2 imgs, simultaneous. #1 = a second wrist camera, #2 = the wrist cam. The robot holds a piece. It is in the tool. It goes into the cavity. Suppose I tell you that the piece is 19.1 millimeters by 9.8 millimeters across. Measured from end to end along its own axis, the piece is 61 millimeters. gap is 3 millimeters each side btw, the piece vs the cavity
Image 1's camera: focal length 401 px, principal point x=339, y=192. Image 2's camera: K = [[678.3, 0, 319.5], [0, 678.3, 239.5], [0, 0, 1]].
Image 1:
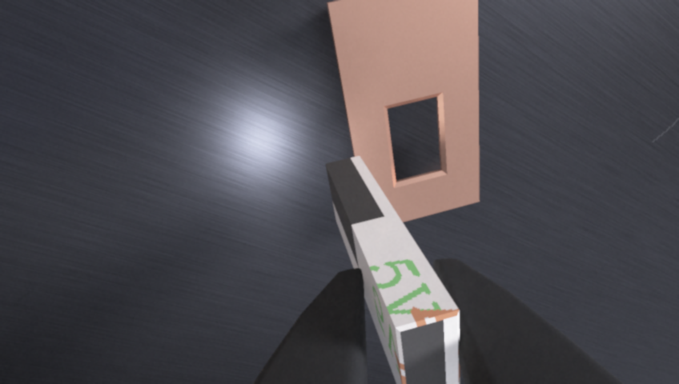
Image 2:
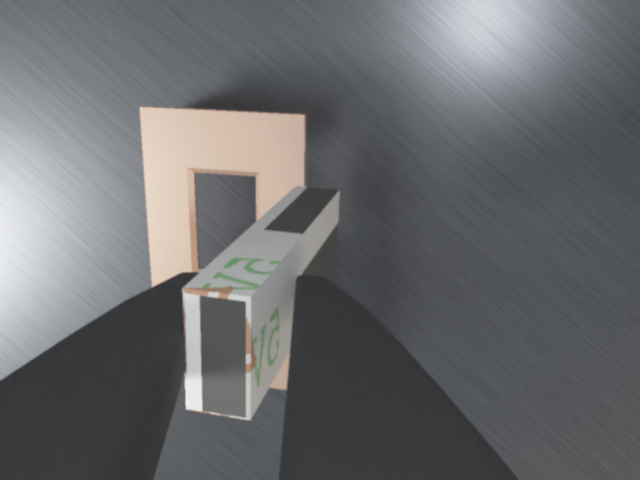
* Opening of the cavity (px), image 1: x=417, y=142
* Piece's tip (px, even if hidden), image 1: x=347, y=188
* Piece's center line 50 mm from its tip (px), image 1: x=406, y=312
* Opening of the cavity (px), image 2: x=224, y=225
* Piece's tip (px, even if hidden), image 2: x=316, y=228
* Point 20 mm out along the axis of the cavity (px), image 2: x=191, y=251
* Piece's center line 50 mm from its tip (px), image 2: x=242, y=323
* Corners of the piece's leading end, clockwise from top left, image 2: x=298, y=187, x=337, y=191, x=334, y=269, x=296, y=264
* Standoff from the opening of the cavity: 9.8 mm
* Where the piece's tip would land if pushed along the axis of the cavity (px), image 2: x=326, y=216
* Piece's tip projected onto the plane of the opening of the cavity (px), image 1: x=340, y=174
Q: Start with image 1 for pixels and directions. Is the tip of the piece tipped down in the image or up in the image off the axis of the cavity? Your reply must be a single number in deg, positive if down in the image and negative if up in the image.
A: 0
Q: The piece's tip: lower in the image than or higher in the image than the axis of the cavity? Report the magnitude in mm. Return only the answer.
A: Lower, 8.8 mm
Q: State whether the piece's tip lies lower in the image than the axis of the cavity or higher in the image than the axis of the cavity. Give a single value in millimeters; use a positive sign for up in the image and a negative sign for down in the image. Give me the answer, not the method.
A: -8.8
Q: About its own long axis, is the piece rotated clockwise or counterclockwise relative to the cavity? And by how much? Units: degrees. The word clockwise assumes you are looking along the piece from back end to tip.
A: Clockwise, 1°
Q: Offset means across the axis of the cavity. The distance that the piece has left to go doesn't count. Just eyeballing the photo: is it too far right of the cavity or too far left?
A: It's too far left.
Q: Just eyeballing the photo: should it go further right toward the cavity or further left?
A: It should go further right.
